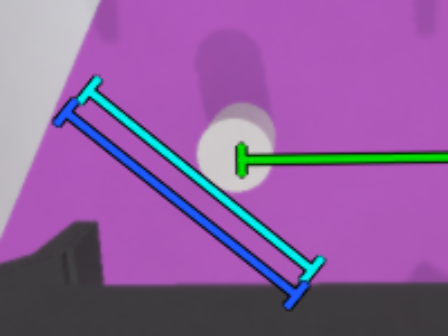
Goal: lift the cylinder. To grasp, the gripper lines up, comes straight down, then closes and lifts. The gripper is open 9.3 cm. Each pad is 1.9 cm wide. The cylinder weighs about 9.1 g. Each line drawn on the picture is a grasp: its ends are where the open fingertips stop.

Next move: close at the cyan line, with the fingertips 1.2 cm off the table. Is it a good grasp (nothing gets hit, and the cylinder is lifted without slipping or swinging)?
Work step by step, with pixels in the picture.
Open fingertips: (88, 90) and (312, 270)
Way in: clear.
The fingers overlap it by 1.5 cm from their tips.
They only catch its edge, so the first finger pushes it aside.
Answer: No.
